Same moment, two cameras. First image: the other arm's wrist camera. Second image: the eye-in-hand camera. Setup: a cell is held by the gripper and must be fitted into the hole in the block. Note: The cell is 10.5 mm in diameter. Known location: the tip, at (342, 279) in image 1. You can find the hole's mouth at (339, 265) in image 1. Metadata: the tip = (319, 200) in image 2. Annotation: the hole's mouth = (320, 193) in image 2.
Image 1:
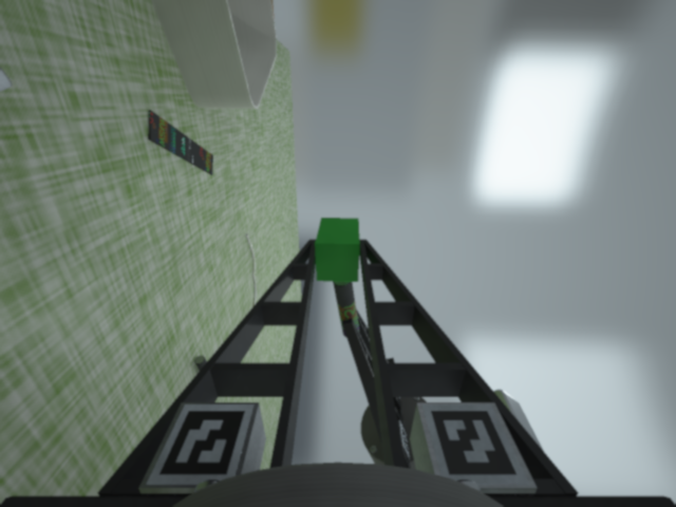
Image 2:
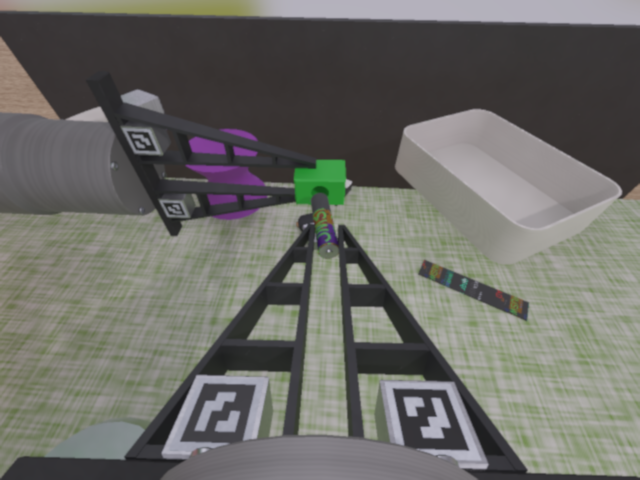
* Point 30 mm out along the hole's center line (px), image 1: (339, 310)
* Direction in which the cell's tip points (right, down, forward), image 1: [-0.13, -0.80, -0.58]
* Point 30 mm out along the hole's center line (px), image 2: (318, 228)
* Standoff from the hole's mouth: 8.3 mm
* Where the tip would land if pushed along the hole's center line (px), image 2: (319, 191)
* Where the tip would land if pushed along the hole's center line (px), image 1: (342, 266)

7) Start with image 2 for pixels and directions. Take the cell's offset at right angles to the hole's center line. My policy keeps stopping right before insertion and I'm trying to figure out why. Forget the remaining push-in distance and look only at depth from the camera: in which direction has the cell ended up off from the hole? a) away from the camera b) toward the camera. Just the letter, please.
b

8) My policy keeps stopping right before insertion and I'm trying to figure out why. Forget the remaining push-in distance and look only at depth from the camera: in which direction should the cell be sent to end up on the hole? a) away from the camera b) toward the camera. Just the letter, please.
a

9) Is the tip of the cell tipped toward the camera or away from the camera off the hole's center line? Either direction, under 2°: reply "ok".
Away

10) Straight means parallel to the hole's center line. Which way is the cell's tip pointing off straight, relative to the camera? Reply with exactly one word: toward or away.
away

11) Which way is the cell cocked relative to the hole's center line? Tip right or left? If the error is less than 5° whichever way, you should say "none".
Left

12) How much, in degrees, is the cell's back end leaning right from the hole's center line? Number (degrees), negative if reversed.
+7.3

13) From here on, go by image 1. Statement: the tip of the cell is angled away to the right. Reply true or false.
false

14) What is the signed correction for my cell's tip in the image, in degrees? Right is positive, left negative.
7.6°
